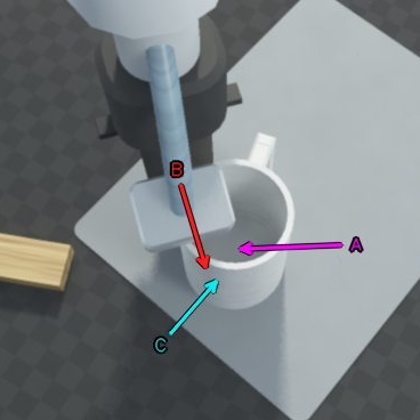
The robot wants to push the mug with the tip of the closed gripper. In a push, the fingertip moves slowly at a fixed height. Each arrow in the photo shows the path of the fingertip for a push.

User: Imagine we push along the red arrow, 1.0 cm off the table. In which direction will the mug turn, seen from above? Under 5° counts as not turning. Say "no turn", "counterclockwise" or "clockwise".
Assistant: counterclockwise
